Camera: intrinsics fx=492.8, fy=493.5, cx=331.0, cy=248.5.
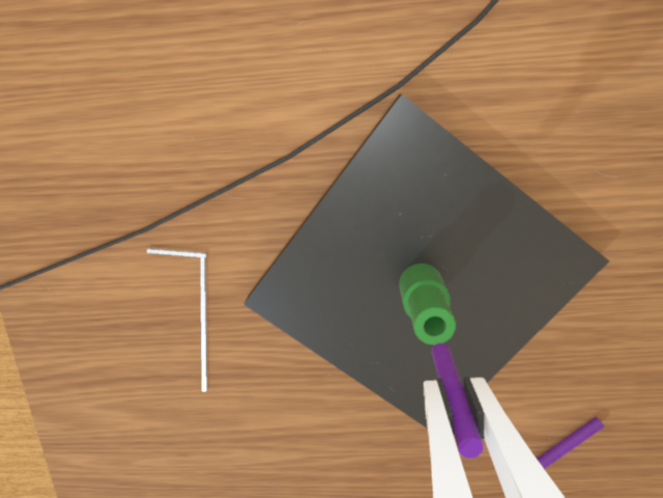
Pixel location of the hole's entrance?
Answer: (434, 326)

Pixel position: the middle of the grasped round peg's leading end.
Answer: (440, 350)

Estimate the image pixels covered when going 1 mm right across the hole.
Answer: 2.6

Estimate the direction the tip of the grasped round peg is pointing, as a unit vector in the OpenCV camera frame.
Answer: [0.05, -0.32, 0.95]

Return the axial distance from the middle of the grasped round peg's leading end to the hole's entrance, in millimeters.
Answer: 18.9

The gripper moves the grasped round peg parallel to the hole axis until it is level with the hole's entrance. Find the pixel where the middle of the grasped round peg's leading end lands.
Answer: (432, 326)

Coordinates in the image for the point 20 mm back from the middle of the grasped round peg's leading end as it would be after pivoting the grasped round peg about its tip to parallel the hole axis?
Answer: (451, 383)

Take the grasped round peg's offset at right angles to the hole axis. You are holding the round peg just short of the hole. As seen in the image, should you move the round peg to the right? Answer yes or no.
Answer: Yes

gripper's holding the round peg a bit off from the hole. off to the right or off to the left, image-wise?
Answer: to the left
